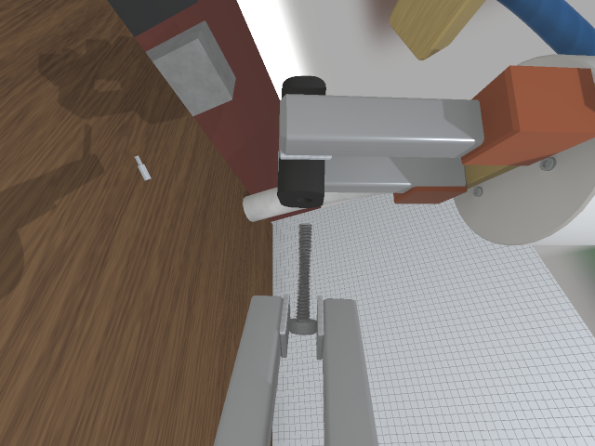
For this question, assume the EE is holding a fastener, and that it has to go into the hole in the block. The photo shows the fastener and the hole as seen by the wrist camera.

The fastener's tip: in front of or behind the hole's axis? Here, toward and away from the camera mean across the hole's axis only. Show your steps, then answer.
Tip at (305, 224), hole at (304, 200)
Gap along the axis ≈ 7.7 mm
Pushed straight in, it lands at (306, 207)
Its miss has a component of 6.7 px away from the viewer
Scale that way ≈ 0.61 px/mm
Offset = 6.7 / 0.61 = 11.0 mm
Answer: Behind
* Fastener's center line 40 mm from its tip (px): (302, 321)
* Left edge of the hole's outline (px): (295, 200)
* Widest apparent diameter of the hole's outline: 17 px
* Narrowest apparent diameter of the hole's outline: 4 px
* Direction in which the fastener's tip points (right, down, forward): [0.03, -0.99, 0.16]
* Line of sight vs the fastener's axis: 80°
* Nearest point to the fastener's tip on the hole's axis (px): (303, 219)
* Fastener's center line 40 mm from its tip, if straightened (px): (302, 321)
